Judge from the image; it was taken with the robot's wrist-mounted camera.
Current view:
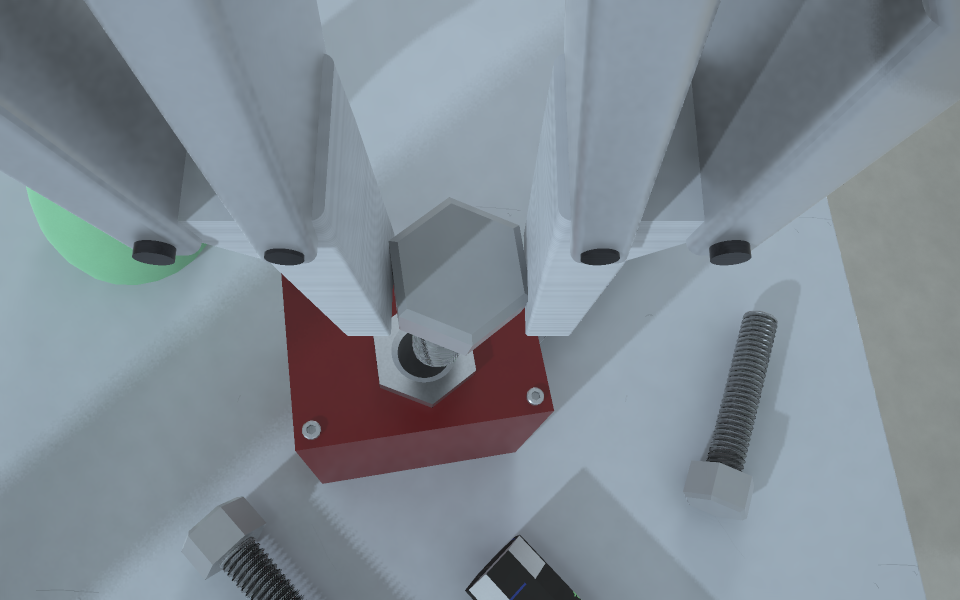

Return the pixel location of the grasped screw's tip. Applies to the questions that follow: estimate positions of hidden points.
[437, 343]
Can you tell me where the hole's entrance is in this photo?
[424, 350]
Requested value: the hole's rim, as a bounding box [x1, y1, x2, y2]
[397, 325, 450, 376]
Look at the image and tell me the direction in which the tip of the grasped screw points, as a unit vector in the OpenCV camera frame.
[-0.11, 0.21, 0.97]
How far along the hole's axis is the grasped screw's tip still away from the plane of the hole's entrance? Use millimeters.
6.8 mm
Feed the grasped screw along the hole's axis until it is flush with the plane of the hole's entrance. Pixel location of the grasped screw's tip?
[435, 349]
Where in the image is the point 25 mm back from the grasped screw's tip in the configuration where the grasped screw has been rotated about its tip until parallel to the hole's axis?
[441, 315]
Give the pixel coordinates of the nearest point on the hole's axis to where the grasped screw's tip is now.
[425, 343]
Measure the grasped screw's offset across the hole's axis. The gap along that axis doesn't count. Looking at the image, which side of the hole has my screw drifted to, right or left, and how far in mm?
Right, 3.7 mm
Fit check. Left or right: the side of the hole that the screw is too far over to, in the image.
Right
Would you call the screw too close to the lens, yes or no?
No
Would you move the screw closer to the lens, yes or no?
Yes
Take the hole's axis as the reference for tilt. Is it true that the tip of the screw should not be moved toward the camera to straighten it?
No
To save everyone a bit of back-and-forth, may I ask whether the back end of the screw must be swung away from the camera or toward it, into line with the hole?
Away
